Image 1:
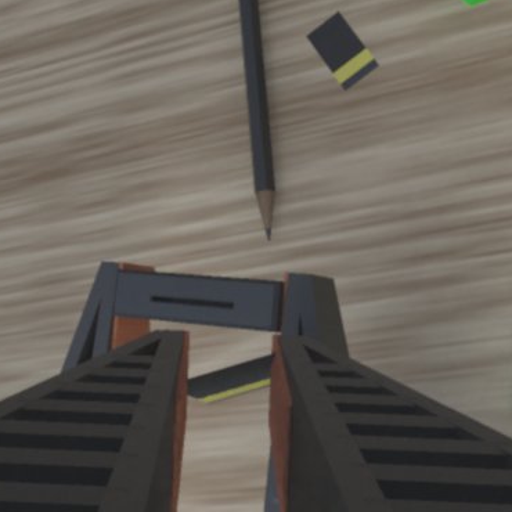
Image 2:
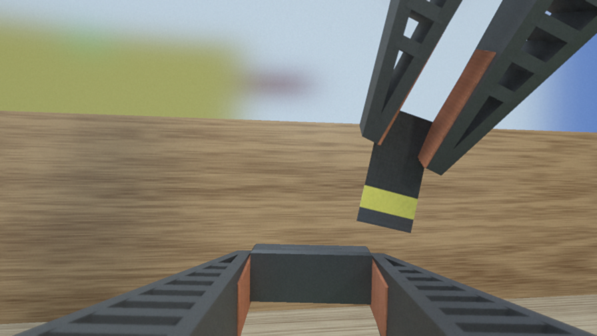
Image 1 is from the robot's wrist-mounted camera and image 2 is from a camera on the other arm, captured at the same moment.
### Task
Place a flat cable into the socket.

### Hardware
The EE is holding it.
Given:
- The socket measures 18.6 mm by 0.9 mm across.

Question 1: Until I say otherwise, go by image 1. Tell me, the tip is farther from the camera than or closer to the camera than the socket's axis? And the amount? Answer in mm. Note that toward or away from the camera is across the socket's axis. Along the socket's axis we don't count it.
19.6 mm closer
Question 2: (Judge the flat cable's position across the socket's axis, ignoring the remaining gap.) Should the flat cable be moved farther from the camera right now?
Yes
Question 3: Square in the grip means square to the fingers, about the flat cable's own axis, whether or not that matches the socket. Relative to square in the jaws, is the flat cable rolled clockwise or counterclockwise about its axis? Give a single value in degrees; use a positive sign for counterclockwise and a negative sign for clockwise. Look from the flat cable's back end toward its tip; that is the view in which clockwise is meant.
17
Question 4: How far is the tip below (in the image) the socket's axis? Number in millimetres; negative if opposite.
15.6
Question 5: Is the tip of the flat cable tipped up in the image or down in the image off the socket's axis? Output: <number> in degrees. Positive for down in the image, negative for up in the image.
7
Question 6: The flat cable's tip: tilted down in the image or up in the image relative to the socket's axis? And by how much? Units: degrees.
7° down
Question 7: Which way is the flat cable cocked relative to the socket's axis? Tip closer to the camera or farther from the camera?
farther
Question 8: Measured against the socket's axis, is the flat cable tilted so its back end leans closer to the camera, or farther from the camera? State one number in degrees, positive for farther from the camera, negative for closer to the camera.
-12
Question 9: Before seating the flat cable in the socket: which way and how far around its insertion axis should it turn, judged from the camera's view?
clockwise 23°
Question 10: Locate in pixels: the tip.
(257, 388)
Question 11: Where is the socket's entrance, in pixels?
(190, 301)
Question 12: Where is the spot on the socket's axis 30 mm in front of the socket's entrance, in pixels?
(115, 290)
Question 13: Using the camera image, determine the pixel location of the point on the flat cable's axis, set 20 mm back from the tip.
(237, 378)
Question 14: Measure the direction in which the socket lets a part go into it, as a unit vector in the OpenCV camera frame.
[0.43, 0.20, 0.88]
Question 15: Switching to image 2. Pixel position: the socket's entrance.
(311, 248)
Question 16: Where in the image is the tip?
(384, 227)
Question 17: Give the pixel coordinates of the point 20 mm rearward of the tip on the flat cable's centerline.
(399, 157)
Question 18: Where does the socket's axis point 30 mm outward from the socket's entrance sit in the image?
(313, 152)
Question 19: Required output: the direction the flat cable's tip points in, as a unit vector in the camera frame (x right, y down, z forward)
[-0.23, 0.97, -0.07]
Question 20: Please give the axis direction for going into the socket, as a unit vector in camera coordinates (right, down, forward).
[-0.02, 1.00, 0.05]
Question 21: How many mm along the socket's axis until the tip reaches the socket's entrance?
9.8 mm
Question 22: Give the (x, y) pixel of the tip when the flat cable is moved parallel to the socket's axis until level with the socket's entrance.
(383, 261)
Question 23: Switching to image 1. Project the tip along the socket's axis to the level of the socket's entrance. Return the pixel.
(277, 388)
